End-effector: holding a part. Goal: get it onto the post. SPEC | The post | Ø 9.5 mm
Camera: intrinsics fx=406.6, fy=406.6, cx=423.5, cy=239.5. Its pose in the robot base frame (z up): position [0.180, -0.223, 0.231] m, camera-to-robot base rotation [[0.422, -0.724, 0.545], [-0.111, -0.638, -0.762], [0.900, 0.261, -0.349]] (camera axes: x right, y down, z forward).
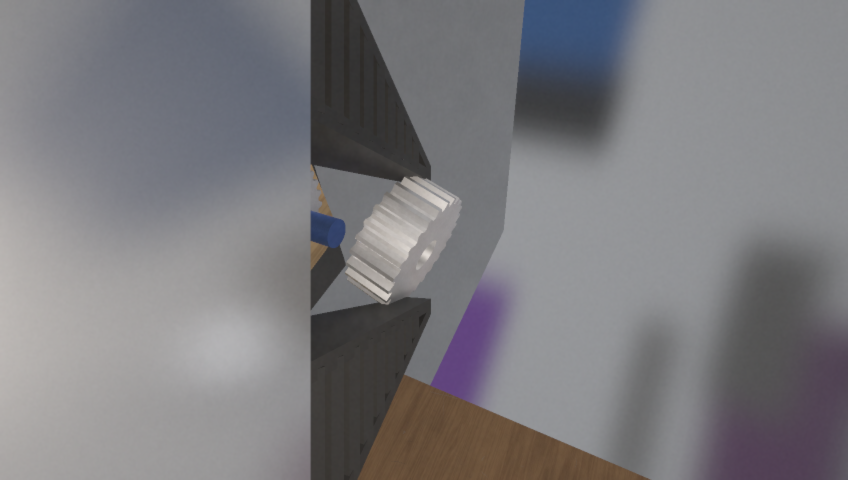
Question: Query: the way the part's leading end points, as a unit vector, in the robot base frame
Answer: [0.16, 0.25, -0.96]
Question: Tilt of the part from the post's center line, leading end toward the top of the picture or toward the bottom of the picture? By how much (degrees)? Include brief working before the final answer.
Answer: Leading end at (387, 229)
10 mm back along its center line: (413, 246)
If it were straight, that would be at (416, 238)
The difference has a component of 9.1 px toward the bottom of the picture
At about 3.32 px/mm, that's 9.1 / 3.32 = 2.7 mm
Its tail end leans asin(2.7 / 10) = 16° that way, so its leading end points toward the top of the picture
Answer: up, 16°
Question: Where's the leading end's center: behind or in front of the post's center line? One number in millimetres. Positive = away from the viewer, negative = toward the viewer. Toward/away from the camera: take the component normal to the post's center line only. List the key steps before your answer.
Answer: Leading end at (387, 229), post at (336, 233)
Gap along the axis ≈ 15.5 mm
Pushed straight on, it lands at (345, 217)
Its miss has a component of 3.6 px away from the viewer
Scale that way ≈ 1.7 px/mm
Offset = 3.6 / 1.7 = 2.1 mm
Answer: 2.1
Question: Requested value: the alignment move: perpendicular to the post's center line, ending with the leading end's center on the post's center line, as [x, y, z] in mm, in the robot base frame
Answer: [-5.9, -1.5, 0.0]
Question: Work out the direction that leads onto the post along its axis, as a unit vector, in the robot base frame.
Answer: [0.00, 0.00, -1.00]
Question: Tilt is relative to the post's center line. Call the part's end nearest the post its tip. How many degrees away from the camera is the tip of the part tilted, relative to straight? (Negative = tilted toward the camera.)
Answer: -7°
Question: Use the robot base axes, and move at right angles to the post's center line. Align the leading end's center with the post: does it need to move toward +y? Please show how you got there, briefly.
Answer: Move toward the bottom of the picture ≈ 5.7 mm, along [-0.83, -0.56, 0.00]
Move away from the viewer ≈ -2.1 mm, along [0.56, -0.83, 0.00]
y: 5.7 × -0.56 + -2.1 × -0.83 = -1.4 mm
Answer: no
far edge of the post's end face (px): (344, 235)
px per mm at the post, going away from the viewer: 1.7
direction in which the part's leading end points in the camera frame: [-0.82, -0.52, 0.24]
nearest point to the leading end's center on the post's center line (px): (378, 246)
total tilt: 17°
